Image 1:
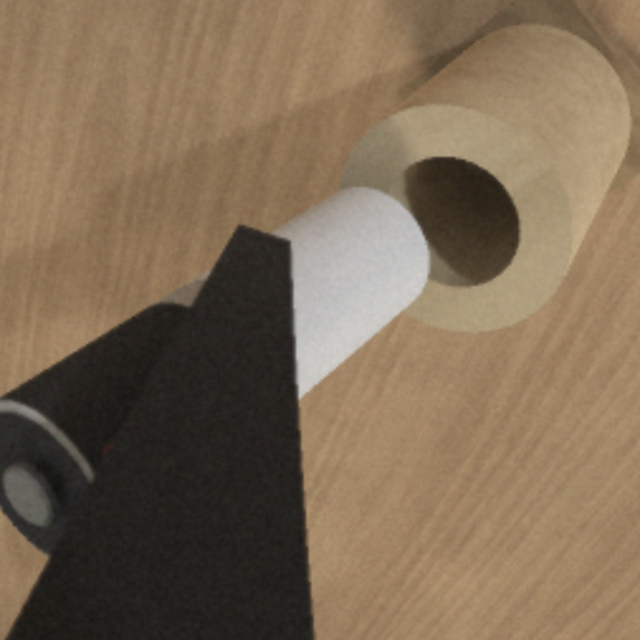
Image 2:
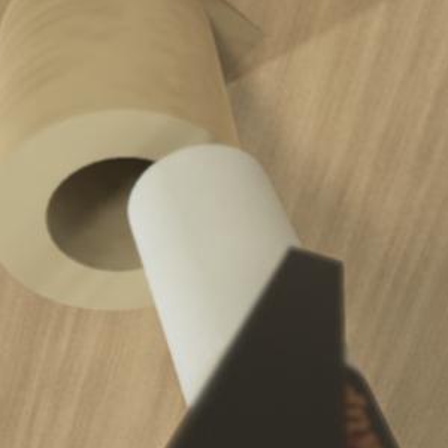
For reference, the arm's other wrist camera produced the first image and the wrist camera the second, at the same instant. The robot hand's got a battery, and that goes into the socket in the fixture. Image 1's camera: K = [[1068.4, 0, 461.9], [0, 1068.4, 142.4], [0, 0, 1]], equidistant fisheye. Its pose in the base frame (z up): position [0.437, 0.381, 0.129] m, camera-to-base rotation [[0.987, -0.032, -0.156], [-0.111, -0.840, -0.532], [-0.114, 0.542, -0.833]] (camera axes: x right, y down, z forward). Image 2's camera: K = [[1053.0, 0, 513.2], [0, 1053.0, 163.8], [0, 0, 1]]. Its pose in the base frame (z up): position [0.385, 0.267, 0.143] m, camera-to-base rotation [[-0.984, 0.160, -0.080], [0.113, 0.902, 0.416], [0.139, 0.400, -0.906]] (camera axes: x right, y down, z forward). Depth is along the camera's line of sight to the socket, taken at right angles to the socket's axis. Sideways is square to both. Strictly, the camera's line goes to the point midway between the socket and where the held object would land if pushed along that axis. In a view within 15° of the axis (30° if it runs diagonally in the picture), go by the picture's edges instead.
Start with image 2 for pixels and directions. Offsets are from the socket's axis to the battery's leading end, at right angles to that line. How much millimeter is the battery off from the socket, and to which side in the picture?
7.7 mm to the right
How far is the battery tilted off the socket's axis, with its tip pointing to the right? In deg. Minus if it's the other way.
-7.2
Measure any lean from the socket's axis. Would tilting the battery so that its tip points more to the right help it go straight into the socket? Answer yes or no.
yes
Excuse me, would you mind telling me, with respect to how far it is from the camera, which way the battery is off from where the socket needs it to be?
Too near the camera
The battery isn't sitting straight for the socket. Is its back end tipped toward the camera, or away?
Away
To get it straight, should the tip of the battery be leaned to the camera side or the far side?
Lean it 1.6° to the far side.
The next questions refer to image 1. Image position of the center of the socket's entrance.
(451, 223)
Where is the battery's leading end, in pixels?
(371, 249)
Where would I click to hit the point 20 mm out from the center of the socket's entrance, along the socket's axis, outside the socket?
(381, 310)
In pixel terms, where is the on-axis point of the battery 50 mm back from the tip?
(37, 490)
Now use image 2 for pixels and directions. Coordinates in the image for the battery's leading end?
(199, 199)
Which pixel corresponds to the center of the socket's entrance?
(124, 216)
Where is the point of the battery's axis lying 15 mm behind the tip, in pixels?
(237, 294)
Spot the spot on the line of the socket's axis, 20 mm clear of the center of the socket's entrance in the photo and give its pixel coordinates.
(135, 348)
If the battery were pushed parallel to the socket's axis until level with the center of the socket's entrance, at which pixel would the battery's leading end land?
(196, 180)
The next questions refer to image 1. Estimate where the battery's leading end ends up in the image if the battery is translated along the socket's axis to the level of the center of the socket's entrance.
(383, 236)
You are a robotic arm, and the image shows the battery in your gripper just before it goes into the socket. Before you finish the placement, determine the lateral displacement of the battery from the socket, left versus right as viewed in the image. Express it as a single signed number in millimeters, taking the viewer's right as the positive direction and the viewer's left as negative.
-4.7 mm
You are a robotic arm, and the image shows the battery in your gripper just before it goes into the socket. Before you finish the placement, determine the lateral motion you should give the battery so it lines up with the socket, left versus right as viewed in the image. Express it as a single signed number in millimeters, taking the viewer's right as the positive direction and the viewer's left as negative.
+4.7 mm
